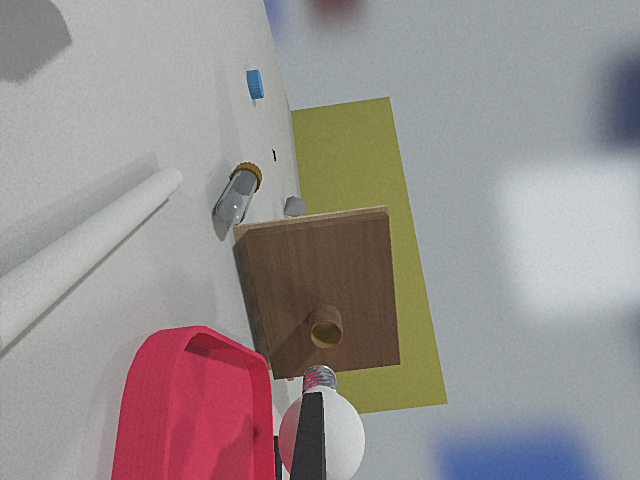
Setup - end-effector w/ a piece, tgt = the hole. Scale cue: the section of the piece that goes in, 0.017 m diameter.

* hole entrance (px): [326, 335]
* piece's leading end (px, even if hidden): [319, 378]
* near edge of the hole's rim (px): [325, 322]
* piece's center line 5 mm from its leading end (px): [319, 385]
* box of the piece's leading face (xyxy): [304, 365, 334, 392]
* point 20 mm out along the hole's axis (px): [327, 355]
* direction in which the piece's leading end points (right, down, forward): [-0.02, -0.22, 0.98]
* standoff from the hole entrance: 42.1 mm
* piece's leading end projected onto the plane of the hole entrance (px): [318, 332]
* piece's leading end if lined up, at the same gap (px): [328, 382]
